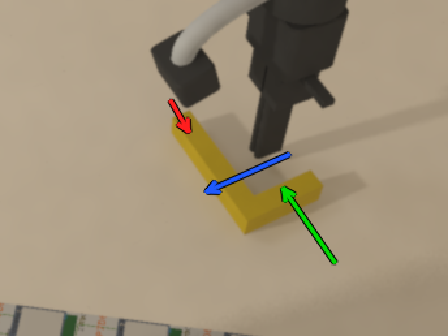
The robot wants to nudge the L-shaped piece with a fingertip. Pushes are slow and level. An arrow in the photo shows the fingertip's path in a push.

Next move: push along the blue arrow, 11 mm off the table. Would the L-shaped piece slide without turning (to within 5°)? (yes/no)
yes
